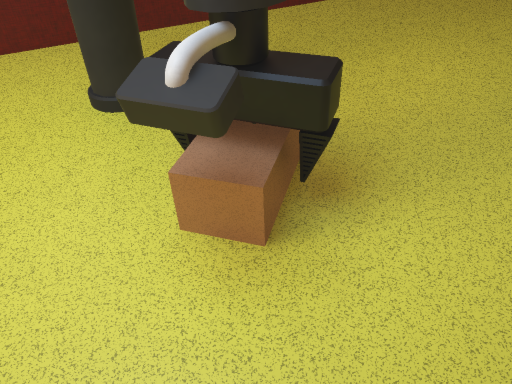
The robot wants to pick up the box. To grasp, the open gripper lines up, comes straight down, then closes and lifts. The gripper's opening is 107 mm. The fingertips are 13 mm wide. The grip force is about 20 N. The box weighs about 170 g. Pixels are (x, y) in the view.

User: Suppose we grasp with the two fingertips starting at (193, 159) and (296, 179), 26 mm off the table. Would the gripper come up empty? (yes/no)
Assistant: no
